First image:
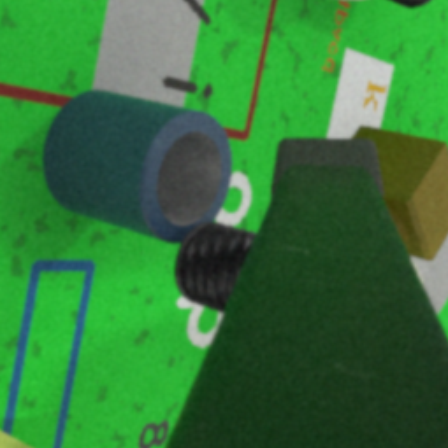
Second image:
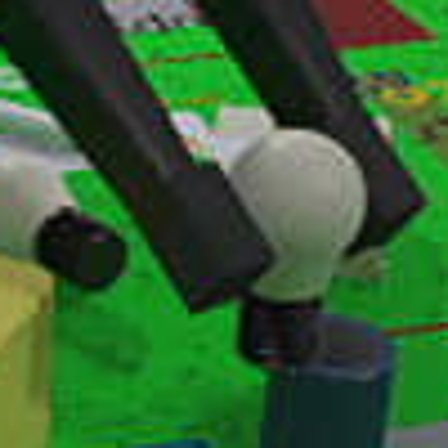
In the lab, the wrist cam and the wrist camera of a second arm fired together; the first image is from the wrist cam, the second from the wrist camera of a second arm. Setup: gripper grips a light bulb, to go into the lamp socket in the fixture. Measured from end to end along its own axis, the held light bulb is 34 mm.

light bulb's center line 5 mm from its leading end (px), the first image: [228, 269]
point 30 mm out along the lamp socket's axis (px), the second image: [356, 163]
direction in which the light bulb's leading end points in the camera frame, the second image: [0.00, 0.89, 0.46]
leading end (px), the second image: [274, 353]
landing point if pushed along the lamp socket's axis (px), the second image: [273, 365]
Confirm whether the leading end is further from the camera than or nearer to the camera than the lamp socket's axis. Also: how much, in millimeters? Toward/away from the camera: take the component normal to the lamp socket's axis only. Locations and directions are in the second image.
8.0 mm nearer
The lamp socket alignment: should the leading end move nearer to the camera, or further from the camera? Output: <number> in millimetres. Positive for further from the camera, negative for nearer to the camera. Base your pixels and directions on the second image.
+8.0
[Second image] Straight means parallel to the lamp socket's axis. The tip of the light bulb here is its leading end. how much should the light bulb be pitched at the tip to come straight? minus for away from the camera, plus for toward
-2°
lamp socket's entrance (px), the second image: [333, 344]
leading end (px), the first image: [201, 261]
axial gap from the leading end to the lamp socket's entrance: 2.2 mm
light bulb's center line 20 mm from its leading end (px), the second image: [289, 230]
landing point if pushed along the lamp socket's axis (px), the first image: [190, 257]
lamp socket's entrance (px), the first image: [190, 178]
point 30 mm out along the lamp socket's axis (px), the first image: [378, 229]
